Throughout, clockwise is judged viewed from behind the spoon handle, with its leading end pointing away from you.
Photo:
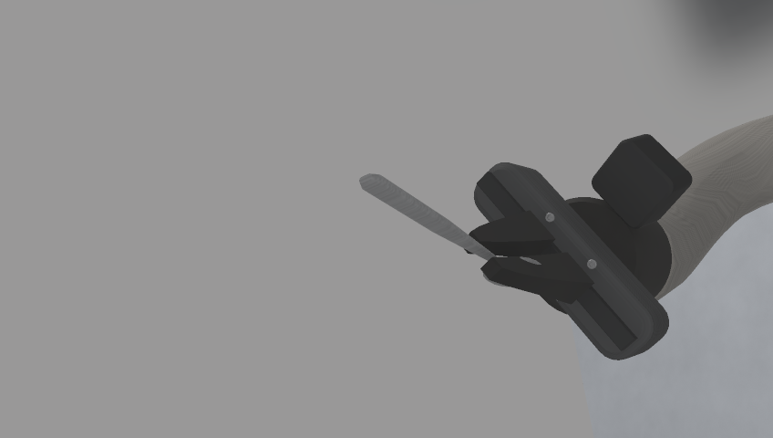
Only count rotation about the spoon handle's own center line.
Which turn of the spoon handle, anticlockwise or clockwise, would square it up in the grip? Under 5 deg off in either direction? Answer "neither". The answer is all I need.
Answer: clockwise
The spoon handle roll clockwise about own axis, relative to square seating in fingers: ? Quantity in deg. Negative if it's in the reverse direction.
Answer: -24
